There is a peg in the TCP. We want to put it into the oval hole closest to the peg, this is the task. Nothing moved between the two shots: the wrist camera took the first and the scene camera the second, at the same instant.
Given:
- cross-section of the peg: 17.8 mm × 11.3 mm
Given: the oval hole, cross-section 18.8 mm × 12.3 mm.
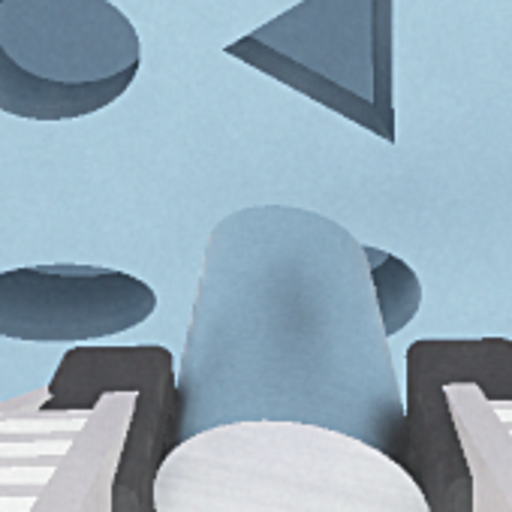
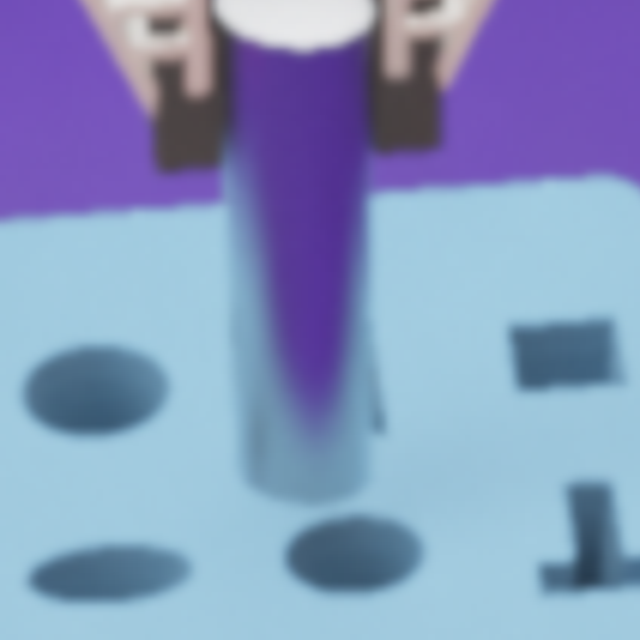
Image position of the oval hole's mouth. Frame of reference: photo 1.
(339, 295)
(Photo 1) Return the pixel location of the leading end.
(287, 258)
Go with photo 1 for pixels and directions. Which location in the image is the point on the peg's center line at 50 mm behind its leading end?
(289, 360)
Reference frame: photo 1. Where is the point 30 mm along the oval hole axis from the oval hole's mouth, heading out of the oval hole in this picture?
(355, 362)
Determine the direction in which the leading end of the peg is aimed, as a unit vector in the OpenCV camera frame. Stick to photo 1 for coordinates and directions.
[-0.02, -0.14, 0.99]
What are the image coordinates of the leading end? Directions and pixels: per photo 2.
(303, 469)
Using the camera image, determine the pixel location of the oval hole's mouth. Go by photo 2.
(354, 554)
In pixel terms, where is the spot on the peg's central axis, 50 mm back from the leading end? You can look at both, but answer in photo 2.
(298, 234)
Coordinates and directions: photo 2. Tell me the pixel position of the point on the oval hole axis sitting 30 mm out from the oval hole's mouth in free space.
(359, 428)
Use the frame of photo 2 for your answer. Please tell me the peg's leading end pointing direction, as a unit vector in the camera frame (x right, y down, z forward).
[0.01, 0.68, 0.73]
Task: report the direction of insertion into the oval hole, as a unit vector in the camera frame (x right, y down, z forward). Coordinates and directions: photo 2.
[-0.01, 0.66, 0.75]
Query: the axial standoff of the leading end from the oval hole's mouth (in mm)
11 mm
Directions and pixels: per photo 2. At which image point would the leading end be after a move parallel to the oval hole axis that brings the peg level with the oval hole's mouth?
(302, 513)
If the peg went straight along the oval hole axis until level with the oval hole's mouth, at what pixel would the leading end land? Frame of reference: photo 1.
(285, 238)
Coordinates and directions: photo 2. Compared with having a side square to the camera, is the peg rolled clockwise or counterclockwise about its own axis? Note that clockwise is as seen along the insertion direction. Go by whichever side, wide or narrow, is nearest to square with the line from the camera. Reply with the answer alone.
Clockwise
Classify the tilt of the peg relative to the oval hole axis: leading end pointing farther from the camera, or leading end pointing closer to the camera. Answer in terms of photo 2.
Closer
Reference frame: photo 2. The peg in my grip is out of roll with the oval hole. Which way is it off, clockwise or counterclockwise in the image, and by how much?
Clockwise, by 13.4°.
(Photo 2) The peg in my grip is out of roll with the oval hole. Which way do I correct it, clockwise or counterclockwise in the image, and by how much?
Counterclockwise, by 13.4°.
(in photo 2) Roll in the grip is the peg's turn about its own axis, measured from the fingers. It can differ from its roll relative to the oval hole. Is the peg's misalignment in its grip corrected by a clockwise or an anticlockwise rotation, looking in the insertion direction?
Anticlockwise
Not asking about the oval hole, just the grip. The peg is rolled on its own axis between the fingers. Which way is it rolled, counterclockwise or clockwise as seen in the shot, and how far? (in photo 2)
Clockwise, 13.4°
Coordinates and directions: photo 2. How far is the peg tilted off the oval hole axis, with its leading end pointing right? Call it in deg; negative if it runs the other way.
1.4
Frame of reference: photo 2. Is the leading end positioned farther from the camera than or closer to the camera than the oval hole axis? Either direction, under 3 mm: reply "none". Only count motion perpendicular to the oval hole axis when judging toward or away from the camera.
Farther
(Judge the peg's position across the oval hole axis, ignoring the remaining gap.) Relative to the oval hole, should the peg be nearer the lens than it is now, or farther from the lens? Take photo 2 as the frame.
Nearer
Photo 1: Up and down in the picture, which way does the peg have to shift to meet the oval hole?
Down
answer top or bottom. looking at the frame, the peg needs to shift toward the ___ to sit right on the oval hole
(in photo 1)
bottom
